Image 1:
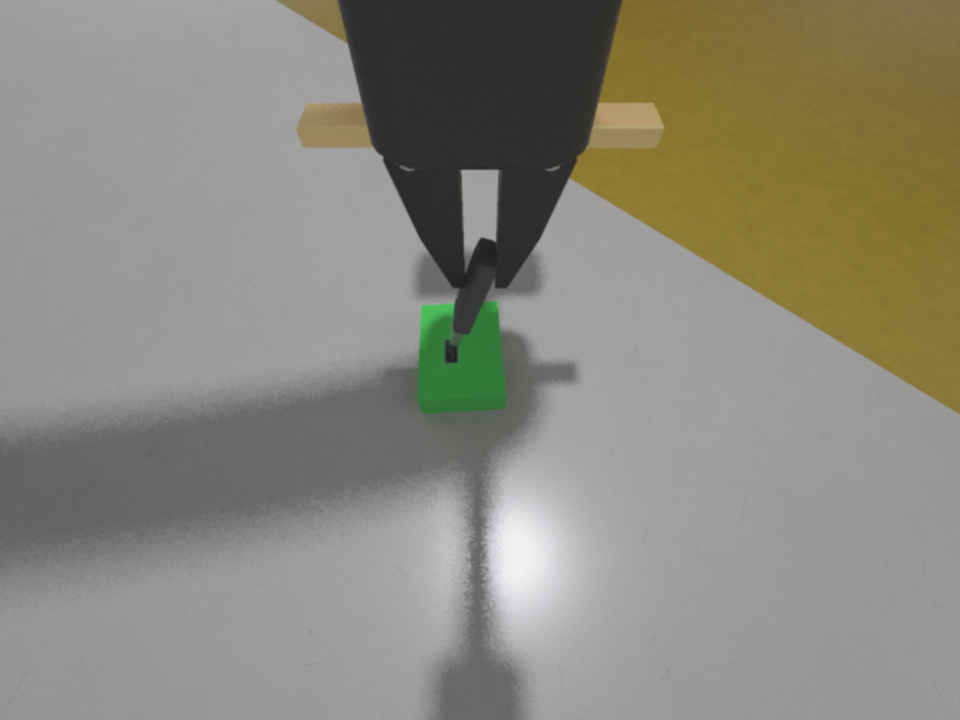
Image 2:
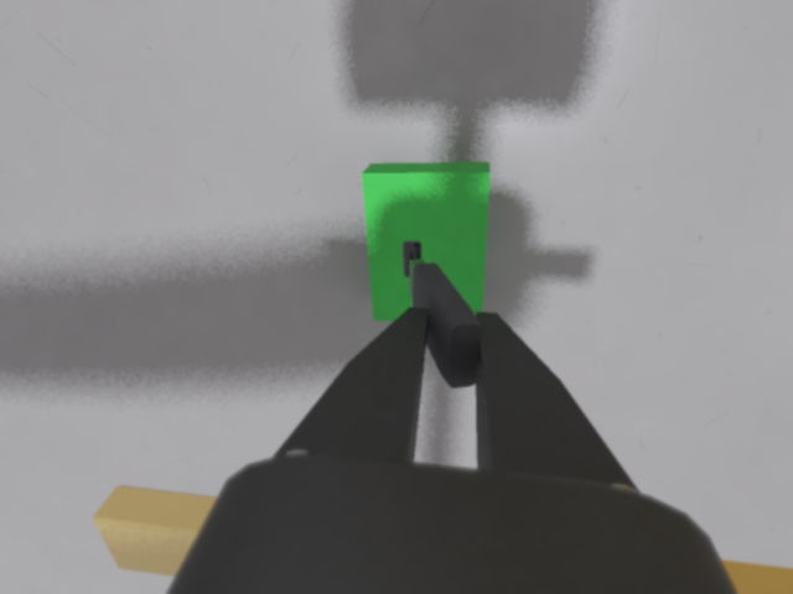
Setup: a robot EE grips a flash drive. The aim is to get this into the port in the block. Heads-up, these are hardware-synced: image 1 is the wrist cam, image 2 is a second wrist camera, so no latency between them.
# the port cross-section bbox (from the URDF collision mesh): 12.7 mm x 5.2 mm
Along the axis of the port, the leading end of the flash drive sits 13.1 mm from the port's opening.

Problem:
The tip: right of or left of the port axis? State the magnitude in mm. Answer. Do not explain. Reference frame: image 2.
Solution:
Right, 2.8 mm
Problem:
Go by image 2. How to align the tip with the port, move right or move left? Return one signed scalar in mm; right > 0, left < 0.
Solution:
-2.8
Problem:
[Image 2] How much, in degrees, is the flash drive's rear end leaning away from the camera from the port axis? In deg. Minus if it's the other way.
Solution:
-9.8
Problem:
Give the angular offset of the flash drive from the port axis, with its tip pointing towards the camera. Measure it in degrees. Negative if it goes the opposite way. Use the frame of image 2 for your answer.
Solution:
-9.8
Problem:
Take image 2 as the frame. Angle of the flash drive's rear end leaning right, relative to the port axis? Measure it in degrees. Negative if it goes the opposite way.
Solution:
17.5
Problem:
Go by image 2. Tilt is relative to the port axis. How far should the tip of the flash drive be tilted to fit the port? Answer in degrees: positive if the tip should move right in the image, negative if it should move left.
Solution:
+17.5°
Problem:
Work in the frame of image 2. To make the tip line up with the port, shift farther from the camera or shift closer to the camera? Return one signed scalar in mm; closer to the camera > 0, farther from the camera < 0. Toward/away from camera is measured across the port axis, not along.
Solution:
-0.7
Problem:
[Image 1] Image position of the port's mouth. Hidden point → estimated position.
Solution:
(451, 351)
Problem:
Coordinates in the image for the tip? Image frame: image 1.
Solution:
(454, 335)
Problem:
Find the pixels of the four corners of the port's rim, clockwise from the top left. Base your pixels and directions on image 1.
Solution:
(445, 340), (456, 340), (456, 361), (445, 362)
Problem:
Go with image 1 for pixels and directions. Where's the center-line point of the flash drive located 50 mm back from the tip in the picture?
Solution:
(488, 252)
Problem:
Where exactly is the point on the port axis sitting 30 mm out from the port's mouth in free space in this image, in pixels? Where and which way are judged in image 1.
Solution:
(444, 313)
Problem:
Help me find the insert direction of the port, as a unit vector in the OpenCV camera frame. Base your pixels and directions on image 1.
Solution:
[0.03, 0.53, 0.85]
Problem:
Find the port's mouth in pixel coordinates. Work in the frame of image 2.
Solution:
(412, 259)
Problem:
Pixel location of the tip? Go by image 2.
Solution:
(416, 276)
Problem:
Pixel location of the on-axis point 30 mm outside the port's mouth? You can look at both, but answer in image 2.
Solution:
(399, 301)
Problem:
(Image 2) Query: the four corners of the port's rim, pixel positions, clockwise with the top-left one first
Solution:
(404, 242), (419, 242), (420, 276), (405, 275)
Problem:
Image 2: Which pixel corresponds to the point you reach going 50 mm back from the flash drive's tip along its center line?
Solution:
(464, 357)
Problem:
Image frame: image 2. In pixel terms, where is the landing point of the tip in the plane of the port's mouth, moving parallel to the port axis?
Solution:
(420, 260)
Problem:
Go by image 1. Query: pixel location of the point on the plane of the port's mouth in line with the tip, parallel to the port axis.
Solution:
(456, 351)
